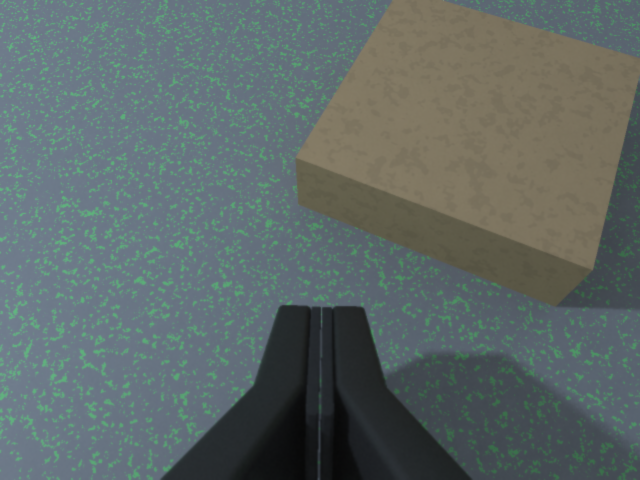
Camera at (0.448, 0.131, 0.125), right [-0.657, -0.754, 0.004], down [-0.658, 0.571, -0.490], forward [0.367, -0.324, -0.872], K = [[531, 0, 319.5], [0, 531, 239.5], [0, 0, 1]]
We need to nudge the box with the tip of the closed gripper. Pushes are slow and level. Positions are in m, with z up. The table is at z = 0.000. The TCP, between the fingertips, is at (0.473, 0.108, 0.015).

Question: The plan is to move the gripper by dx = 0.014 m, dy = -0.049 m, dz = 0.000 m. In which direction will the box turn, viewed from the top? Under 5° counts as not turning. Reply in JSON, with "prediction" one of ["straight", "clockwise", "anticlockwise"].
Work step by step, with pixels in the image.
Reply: The push goes from (320, 353) to (432, 186).
In the image, it goes mostly up.
The center of mass is at (470, 132). Projected to the push's height, it's at (474, 119).
The push's line passes through the center of mass.
Pushing up, through the center of mass, slides it with almost no turn.
Answer: {"prediction": "straight"}

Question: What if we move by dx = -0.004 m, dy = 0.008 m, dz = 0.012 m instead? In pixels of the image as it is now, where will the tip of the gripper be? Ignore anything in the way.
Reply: (303, 379)
